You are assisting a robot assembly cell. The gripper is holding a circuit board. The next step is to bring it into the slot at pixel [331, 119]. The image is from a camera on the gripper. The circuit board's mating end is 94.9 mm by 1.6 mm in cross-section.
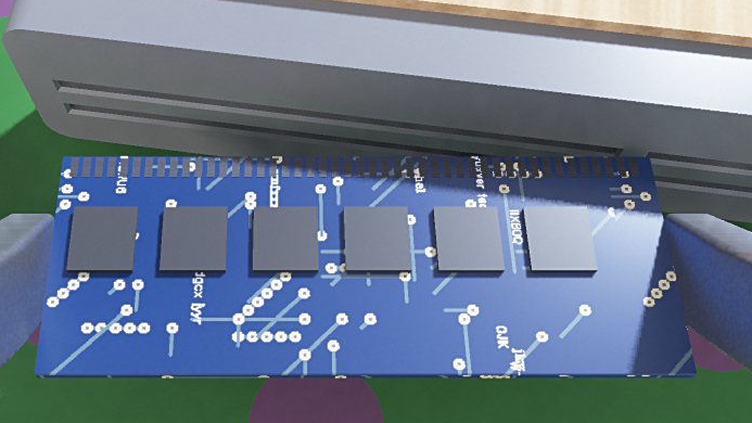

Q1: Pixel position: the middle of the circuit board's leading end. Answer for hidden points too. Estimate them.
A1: (356, 158)
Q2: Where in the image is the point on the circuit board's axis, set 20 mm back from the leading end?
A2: (360, 269)
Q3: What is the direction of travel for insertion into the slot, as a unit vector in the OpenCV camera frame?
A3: [0.15, -0.92, 0.37]
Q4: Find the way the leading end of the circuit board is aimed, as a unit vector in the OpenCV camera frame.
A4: [0.00, -0.90, 0.44]
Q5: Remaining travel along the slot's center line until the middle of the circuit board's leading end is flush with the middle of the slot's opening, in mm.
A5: 8.7 mm
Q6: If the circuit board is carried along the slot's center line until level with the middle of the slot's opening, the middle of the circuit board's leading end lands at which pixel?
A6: (362, 112)
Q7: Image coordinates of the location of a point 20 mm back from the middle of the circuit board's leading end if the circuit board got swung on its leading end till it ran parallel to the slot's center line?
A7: (341, 272)
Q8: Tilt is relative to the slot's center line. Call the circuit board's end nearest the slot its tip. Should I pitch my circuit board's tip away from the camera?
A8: No.
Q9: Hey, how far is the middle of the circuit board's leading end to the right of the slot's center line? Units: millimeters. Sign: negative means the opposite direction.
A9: 5.0
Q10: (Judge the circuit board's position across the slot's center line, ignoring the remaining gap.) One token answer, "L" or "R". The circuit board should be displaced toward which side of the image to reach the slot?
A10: L
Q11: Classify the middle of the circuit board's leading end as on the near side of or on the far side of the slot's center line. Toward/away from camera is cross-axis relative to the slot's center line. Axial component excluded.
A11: near side
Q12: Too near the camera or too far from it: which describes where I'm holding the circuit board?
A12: Too near the camera.
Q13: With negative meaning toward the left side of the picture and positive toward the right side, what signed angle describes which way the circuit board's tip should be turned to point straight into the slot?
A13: +8°
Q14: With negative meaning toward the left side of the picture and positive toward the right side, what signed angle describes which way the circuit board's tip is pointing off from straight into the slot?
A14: -8°
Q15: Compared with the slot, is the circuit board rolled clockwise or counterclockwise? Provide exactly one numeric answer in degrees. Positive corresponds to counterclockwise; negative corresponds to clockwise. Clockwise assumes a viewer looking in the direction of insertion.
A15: 0
